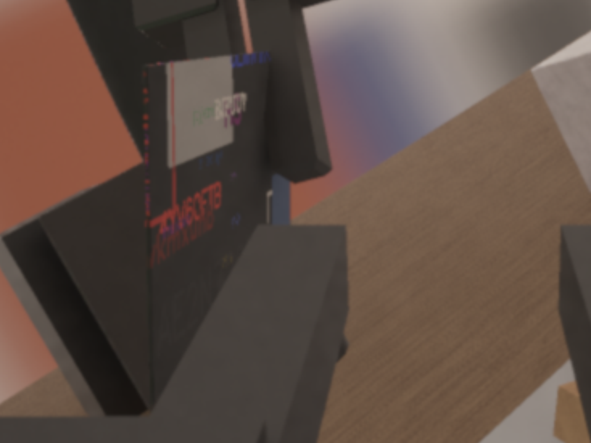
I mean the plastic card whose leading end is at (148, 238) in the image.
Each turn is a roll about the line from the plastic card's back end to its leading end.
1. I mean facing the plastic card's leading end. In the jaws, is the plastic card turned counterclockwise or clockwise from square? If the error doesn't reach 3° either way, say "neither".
Clockwise

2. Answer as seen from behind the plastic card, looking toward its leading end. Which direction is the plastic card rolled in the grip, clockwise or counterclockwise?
Counterclockwise
